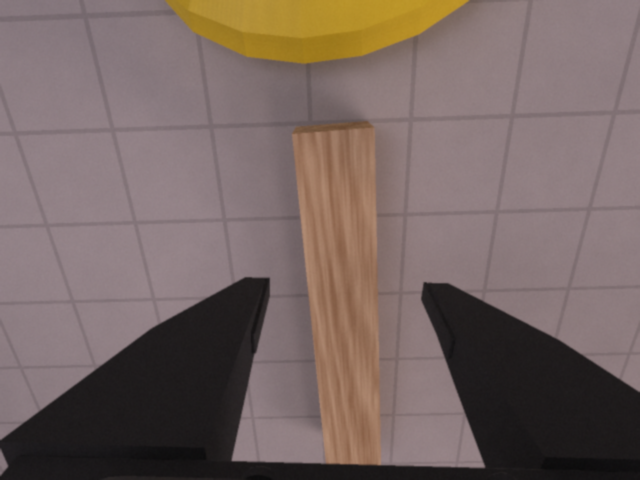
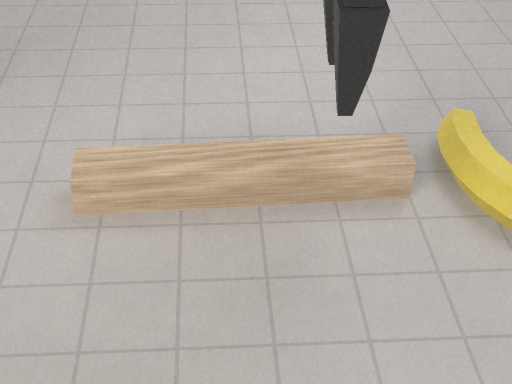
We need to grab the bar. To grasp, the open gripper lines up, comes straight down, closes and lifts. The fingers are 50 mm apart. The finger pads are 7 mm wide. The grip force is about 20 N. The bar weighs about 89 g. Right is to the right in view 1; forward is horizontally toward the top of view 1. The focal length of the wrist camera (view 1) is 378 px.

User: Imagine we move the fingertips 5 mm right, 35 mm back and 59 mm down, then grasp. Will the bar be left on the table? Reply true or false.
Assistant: false

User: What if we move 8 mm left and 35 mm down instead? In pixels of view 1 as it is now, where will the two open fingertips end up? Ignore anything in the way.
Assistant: [261, 243] and [382, 246]

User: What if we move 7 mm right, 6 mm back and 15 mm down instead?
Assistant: [294, 279] and [429, 283]
